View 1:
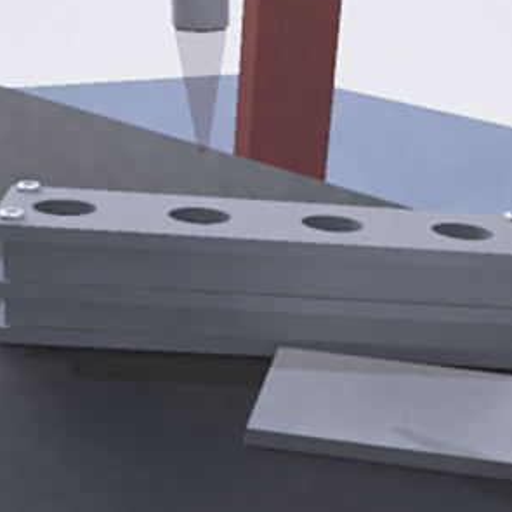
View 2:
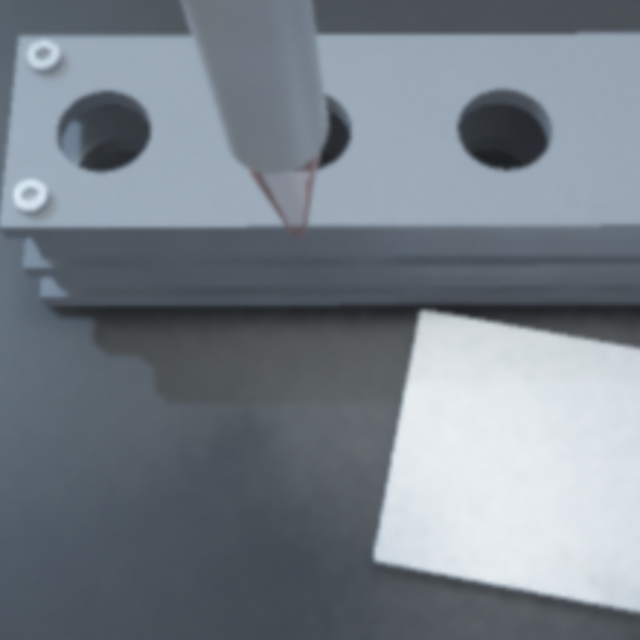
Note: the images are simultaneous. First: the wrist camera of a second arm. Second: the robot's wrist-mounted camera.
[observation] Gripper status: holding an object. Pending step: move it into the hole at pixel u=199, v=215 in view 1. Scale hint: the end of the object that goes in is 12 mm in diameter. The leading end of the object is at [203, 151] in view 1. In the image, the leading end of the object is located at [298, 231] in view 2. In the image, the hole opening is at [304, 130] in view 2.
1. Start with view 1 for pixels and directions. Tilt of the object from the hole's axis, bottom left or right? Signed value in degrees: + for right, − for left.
3.9
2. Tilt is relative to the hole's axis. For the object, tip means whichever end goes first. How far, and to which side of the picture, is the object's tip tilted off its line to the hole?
3.9° to the right
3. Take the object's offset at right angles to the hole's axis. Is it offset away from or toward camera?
Toward
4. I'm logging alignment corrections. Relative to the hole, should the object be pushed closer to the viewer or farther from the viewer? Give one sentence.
It should be pushed farther from the viewer.
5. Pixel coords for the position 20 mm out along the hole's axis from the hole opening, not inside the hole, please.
[203, 142]
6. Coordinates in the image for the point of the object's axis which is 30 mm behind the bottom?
[200, 20]
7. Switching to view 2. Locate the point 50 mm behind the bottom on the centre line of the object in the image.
[252, 22]
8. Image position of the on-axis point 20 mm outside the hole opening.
[301, 60]
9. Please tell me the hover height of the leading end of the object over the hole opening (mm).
24.8 mm
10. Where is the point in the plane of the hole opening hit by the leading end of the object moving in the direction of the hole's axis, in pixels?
[302, 302]
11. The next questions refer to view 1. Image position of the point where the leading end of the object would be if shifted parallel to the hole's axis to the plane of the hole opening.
[198, 252]
